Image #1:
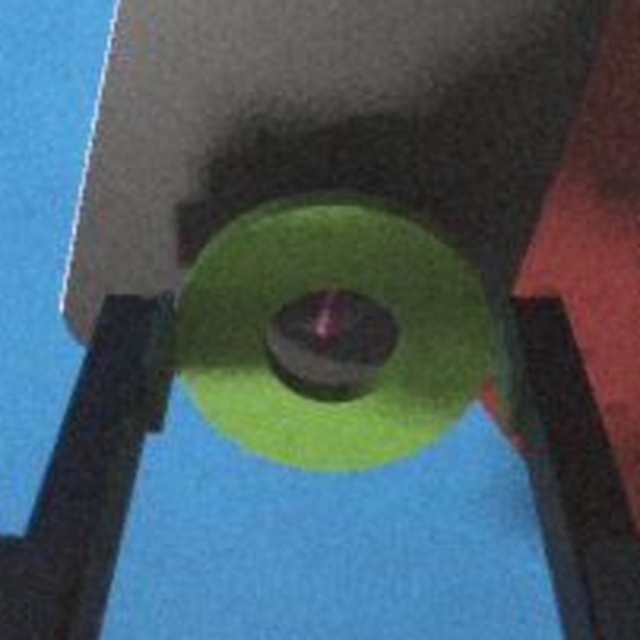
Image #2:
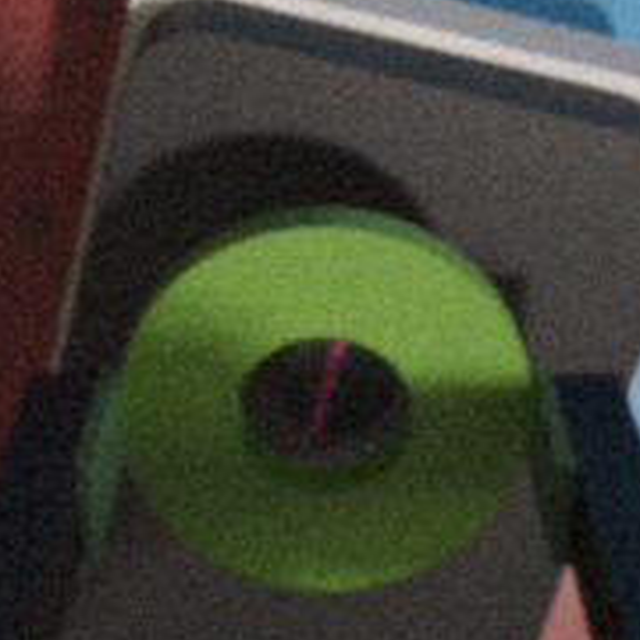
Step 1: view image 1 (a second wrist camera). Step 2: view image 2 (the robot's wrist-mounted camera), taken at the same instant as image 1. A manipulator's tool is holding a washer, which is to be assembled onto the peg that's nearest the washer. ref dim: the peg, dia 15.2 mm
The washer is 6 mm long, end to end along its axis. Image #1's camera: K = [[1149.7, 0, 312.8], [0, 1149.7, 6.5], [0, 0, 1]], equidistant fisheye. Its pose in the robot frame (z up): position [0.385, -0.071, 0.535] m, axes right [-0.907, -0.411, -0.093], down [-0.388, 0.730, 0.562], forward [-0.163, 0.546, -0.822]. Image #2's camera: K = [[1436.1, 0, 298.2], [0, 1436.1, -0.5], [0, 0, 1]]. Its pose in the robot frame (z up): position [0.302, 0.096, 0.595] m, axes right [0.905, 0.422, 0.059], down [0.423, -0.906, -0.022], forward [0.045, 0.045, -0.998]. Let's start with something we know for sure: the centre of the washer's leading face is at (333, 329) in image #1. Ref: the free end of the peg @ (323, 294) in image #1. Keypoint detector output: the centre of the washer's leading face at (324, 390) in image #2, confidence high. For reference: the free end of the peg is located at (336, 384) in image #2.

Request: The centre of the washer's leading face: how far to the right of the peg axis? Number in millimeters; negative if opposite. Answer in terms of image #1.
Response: 1.6
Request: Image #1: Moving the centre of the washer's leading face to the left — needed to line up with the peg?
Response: yes
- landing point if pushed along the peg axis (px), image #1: (333, 309)
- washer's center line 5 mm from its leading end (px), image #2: (324, 413)
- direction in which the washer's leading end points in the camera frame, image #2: [0.02, -0.29, 0.96]
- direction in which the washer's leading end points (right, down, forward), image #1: [0.02, -0.28, 0.96]
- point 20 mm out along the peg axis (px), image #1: (322, 363)
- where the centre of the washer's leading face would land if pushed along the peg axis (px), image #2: (324, 364)
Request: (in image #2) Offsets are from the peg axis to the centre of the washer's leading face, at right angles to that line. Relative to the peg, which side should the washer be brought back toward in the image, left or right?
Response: Right
